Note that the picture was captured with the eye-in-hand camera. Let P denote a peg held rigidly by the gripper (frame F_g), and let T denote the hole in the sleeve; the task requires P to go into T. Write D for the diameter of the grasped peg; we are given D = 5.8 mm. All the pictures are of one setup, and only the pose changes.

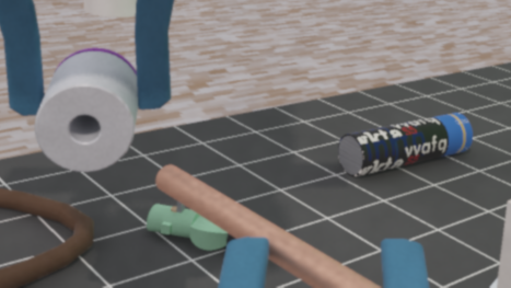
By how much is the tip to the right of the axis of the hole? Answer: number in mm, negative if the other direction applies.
18.8
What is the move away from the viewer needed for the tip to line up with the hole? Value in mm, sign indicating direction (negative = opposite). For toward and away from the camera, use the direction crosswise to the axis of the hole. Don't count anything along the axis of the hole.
-5.9
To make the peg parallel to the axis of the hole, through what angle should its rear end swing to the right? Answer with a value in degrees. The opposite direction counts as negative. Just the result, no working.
-32
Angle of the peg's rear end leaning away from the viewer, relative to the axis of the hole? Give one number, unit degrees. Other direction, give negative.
-11
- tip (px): (166,177)

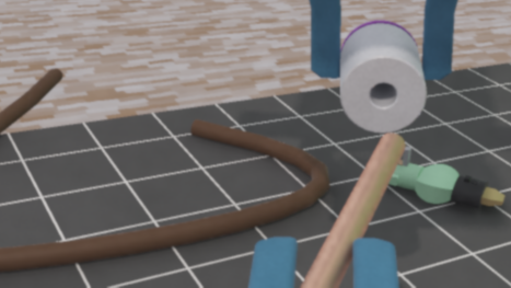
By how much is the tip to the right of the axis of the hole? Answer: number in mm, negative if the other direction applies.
1.0
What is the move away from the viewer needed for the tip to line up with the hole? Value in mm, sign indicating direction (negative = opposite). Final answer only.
-3.6
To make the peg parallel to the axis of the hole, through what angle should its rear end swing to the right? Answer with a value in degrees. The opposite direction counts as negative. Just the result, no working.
17
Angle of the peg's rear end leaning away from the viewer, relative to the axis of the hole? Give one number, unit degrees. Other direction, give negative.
-2
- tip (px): (393,143)

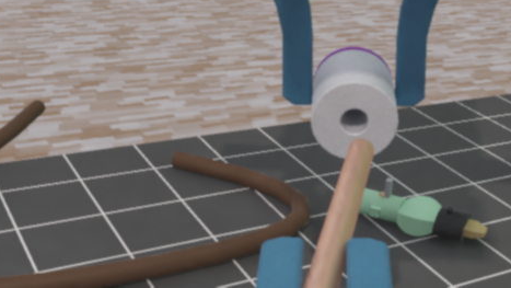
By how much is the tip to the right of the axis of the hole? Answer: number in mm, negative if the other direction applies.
1.4
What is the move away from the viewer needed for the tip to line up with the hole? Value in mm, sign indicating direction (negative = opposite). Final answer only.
-1.3
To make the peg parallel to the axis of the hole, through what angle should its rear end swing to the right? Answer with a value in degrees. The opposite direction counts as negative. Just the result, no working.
9
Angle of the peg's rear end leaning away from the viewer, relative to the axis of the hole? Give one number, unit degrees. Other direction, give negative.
-1
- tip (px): (361,149)

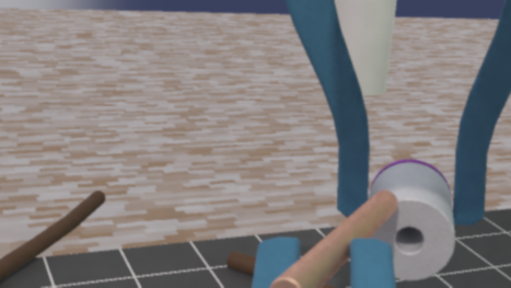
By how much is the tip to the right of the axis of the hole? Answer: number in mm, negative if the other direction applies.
-5.8
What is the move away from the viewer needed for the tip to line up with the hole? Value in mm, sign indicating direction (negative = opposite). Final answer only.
9.6
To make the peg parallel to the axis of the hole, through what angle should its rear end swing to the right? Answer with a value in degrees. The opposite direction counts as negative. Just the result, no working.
12
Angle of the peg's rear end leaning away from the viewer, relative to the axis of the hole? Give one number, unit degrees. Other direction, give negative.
-13
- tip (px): (385,202)

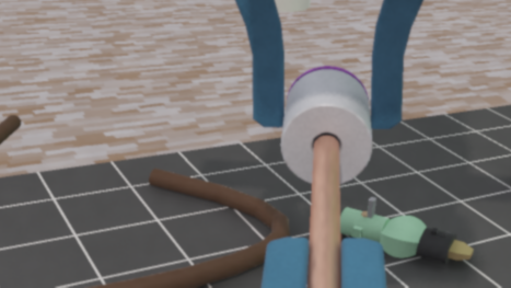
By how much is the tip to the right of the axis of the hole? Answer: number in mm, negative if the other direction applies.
0.0
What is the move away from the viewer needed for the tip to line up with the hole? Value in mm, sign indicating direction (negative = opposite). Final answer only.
0.1
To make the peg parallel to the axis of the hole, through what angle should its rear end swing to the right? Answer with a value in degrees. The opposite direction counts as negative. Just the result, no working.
0
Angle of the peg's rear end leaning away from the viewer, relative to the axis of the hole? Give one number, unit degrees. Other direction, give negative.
0
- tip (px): (326,146)

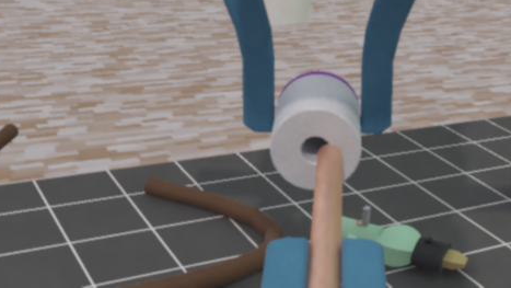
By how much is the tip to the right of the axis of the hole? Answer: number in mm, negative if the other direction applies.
3.3
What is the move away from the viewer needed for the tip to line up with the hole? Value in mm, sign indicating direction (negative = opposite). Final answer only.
-0.9
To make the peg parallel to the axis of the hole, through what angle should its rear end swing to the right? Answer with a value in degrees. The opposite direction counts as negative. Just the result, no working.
0
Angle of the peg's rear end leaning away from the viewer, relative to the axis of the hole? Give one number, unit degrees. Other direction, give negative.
-2
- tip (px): (329,155)

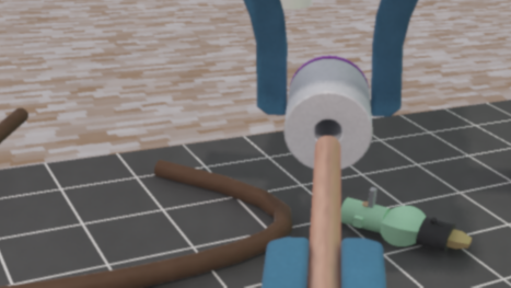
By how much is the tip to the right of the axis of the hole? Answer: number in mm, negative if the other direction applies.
0.0
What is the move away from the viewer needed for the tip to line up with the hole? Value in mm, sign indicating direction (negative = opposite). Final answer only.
0.0
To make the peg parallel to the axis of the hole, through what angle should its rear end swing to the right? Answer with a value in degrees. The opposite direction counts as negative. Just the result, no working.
0
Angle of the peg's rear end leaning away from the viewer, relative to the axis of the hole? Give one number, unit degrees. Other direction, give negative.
0
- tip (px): (327,146)

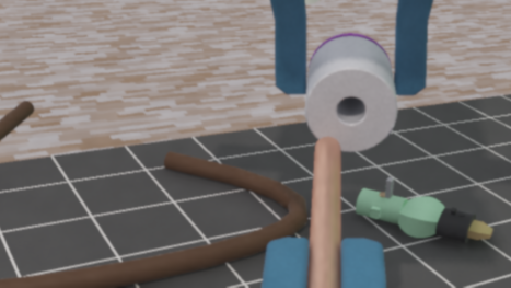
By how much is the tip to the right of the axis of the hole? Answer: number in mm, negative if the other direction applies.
-5.3
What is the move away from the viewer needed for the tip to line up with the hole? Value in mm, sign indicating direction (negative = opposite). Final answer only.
-9.0
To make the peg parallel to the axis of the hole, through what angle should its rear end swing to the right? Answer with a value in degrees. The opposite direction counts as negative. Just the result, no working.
0
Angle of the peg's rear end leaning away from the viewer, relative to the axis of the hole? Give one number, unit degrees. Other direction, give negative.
0
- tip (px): (327,147)
